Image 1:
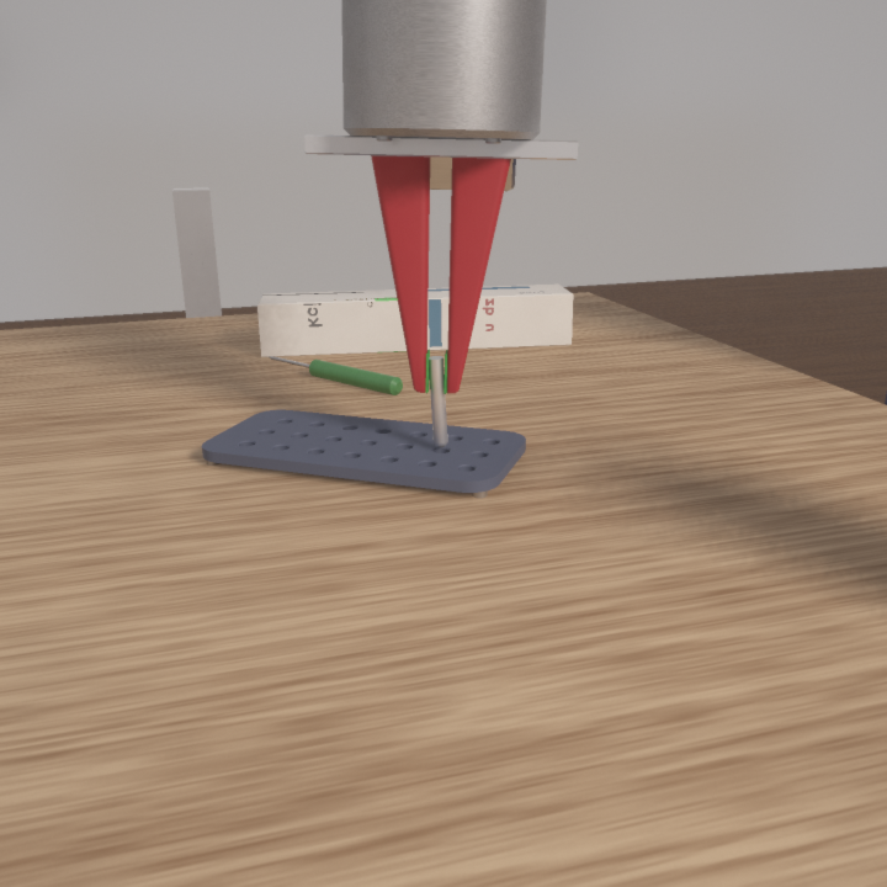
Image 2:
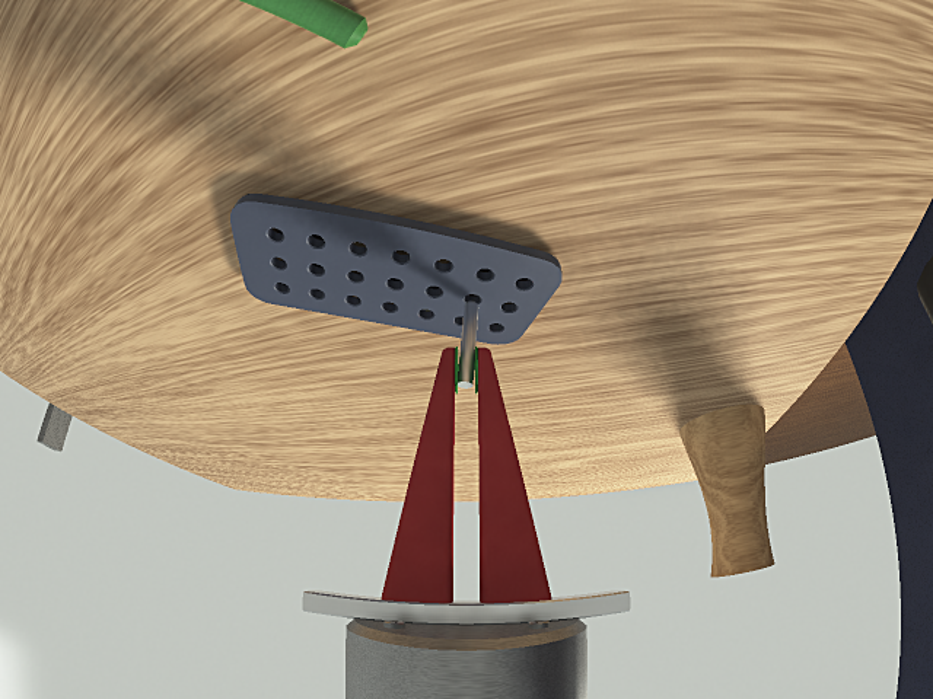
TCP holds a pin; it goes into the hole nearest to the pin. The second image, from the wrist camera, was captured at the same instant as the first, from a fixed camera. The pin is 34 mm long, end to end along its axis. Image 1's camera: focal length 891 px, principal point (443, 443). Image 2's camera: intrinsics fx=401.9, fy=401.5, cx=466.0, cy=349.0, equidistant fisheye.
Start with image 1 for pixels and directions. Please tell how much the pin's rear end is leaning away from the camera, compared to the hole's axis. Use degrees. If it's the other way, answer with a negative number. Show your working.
If it were straight, the pin would be seen about 71° from end-on
It's seen about 70° from end-on
Its rear end leans 71 - 70 = 1° towards the camera, so its tip points away from the camera
Answer: -1
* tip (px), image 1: (441, 447)
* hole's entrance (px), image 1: (441, 450)
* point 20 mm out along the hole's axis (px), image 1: (440, 397)
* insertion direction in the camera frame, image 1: [0.01, 0.94, 0.33]
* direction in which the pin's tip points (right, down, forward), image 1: [0.05, 0.94, 0.34]
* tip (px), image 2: (471, 302)
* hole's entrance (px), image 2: (472, 300)
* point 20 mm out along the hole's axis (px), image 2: (470, 346)
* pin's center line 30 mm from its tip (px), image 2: (465, 375)
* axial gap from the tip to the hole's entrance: 1.1 mm
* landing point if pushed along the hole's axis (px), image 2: (471, 299)
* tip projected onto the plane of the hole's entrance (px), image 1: (441, 450)
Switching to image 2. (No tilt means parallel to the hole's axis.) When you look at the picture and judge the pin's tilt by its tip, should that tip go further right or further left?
The tip should go further left.
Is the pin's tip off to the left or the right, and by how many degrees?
The right, 2°
